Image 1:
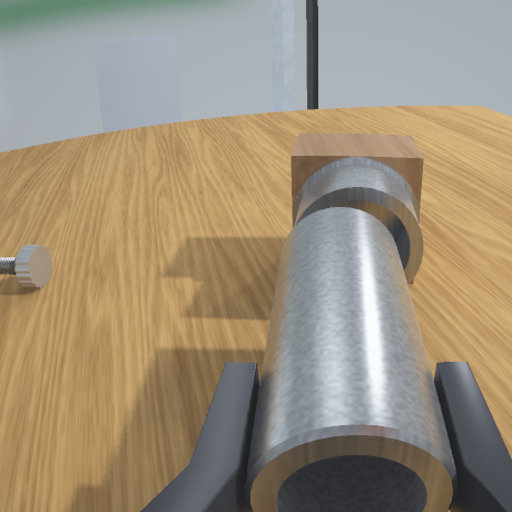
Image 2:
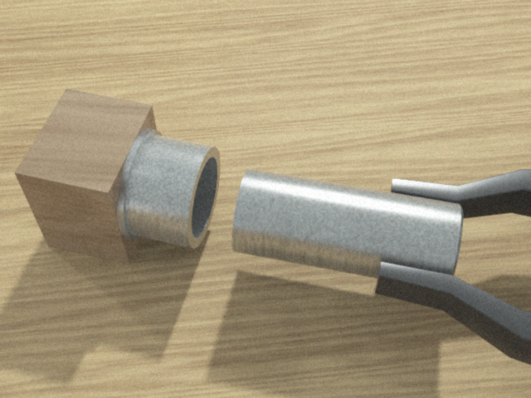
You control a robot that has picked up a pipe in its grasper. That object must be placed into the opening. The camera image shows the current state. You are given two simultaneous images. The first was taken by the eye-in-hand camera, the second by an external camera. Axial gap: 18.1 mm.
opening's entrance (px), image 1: [357, 250]
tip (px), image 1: [339, 262]
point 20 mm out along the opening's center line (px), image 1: [358, 279]
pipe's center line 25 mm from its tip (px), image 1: [342, 306]
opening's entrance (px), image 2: [205, 197]
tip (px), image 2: [242, 210]
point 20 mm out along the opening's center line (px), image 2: [250, 207]
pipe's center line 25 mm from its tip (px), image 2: [302, 220]
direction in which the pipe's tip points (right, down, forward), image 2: [-0.98, -0.17, 0.13]
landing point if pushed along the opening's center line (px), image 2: [200, 201]
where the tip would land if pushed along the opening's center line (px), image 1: [340, 237]
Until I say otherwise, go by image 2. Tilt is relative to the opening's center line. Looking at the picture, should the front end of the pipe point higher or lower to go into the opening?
higher
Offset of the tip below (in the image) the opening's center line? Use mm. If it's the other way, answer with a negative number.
2.0
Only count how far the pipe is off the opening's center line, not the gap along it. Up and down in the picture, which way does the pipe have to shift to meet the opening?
Up
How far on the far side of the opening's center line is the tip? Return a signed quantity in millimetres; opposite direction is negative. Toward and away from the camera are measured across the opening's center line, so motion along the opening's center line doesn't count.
-6.9
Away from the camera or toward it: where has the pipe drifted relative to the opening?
Toward it
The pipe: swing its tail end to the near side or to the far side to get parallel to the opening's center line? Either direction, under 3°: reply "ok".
ok
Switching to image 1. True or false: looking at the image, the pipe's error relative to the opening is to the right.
False
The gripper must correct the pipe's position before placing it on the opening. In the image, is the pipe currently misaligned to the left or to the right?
To the left
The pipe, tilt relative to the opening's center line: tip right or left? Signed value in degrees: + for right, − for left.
-2
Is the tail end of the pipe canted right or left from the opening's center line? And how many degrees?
2° right
